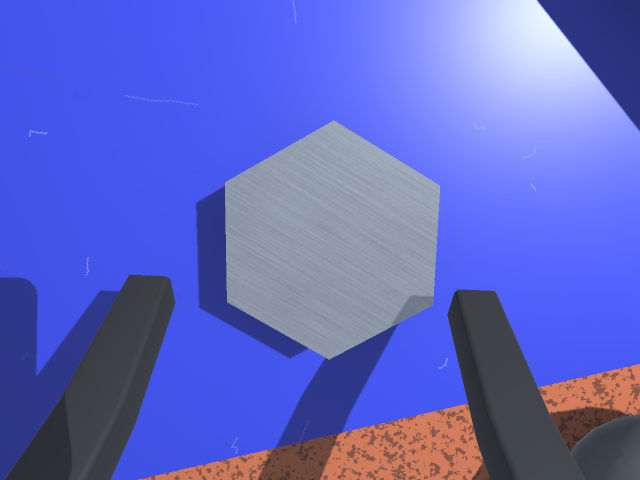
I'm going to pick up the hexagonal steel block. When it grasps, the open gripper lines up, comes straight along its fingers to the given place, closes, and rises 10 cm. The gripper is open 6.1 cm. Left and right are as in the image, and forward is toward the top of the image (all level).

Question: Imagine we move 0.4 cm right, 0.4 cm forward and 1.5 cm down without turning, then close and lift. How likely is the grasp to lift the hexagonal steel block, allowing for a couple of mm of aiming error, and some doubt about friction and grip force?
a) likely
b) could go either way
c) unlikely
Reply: a

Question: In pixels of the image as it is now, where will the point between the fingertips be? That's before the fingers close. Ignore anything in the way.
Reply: [329, 265]

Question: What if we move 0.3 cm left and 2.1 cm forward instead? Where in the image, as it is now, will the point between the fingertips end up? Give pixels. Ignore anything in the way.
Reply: [297, 202]

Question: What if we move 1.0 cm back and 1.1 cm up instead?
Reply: [311, 364]

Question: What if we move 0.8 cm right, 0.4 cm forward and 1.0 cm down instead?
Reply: [344, 270]

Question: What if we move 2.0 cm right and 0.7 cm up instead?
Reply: [410, 307]
